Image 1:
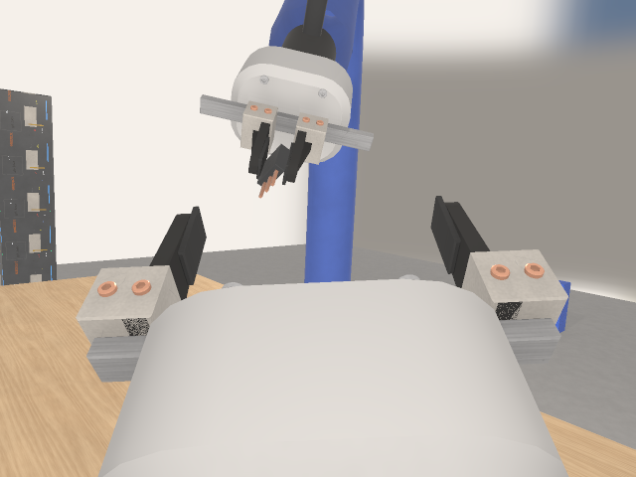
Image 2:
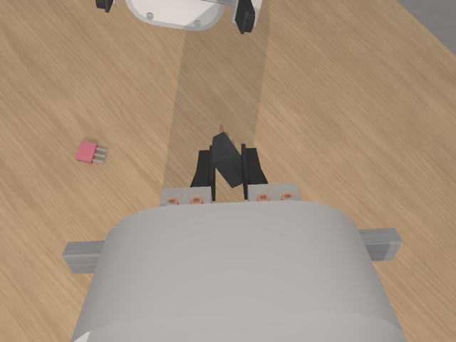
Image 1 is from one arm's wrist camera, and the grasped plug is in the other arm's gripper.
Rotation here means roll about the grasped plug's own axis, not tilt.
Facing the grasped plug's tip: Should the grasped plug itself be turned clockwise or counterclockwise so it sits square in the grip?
Counterclockwise

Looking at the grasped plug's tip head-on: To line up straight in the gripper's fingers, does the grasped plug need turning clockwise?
No

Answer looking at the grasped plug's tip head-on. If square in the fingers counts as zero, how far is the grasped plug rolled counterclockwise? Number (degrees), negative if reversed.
-28.4
